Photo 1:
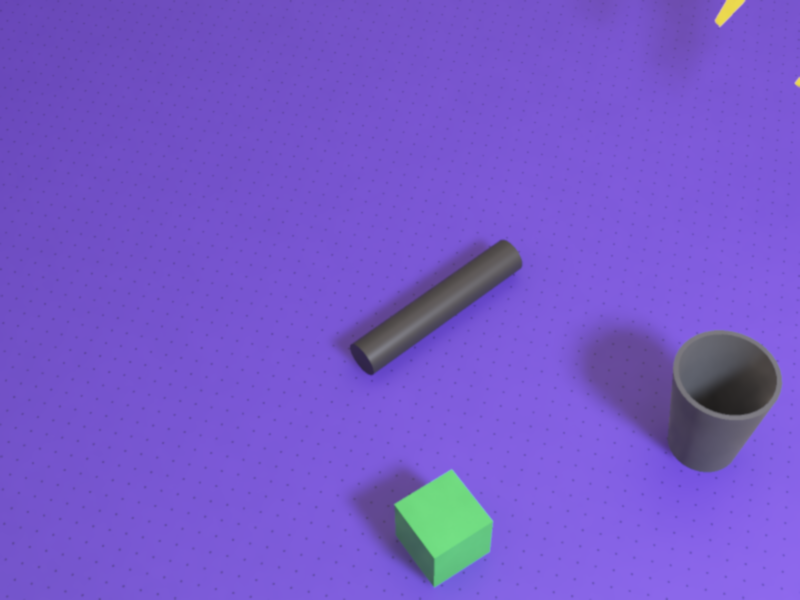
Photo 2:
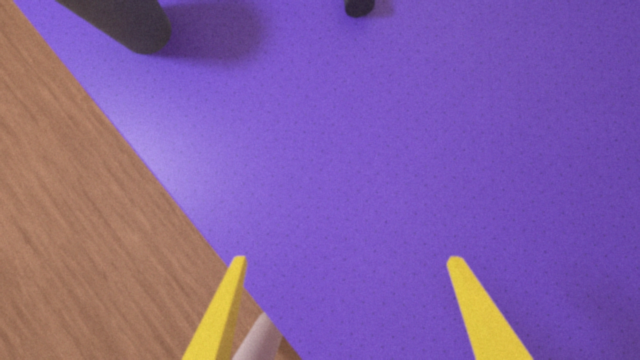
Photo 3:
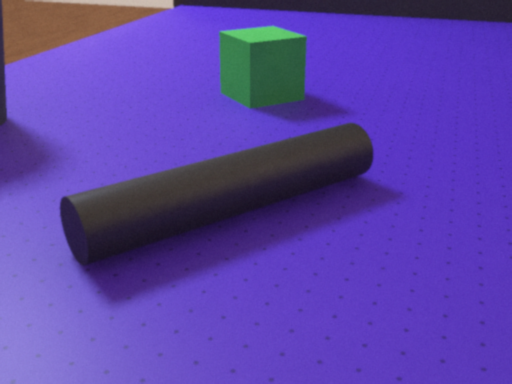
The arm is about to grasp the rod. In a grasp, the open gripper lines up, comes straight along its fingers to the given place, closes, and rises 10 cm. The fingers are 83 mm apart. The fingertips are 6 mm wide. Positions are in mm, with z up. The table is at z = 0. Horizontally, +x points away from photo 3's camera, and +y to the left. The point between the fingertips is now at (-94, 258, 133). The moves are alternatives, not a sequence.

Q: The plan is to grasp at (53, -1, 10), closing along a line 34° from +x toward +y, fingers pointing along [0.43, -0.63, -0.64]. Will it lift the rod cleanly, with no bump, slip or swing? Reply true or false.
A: true

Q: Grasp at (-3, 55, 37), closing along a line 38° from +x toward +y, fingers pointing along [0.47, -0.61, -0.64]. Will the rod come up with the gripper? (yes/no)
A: no

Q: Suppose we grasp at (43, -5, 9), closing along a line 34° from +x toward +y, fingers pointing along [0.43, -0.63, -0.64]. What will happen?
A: It's held firmly, and lifts cleanly.

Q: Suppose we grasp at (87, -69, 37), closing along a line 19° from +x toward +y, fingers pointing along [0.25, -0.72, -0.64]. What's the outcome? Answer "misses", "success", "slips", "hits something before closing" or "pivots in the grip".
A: misses

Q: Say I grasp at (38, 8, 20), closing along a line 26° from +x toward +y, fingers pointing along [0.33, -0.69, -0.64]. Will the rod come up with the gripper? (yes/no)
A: yes

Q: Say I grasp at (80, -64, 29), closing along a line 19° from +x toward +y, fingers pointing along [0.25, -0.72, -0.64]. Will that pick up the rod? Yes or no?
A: No
